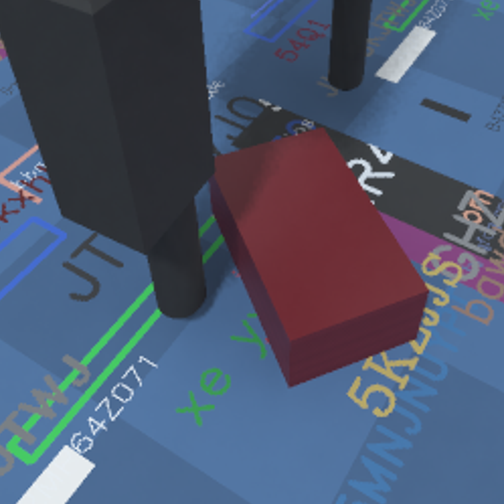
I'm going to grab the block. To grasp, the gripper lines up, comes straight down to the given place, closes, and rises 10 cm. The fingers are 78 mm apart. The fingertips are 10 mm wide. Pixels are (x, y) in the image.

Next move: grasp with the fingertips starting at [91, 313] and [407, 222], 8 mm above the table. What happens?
It's held firmly, and lifts cleanly.
